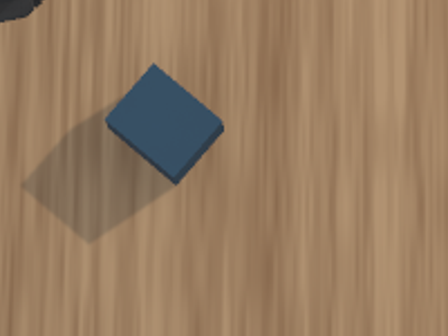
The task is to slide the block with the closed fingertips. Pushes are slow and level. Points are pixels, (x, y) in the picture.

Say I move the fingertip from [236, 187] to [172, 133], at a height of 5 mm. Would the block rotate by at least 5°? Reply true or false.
false
